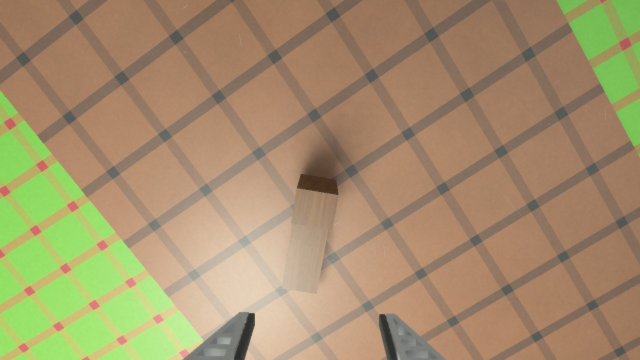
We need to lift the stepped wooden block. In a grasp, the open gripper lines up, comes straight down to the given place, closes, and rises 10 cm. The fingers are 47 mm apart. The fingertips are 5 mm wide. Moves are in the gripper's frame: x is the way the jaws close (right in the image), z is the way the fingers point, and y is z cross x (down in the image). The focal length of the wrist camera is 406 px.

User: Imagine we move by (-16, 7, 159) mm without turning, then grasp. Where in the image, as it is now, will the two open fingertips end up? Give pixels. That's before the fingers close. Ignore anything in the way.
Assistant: (267, 216) and (328, 216)

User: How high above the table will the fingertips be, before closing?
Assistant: 18 mm

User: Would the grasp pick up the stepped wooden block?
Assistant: No.

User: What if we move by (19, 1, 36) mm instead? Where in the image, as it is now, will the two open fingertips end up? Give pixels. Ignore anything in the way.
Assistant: (307, 279) and (408, 280)

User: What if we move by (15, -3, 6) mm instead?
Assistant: (295, 303) and (414, 305)

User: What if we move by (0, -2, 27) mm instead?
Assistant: (265, 281) and (370, 282)

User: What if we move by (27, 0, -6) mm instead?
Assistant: (326, 327) and (455, 329)
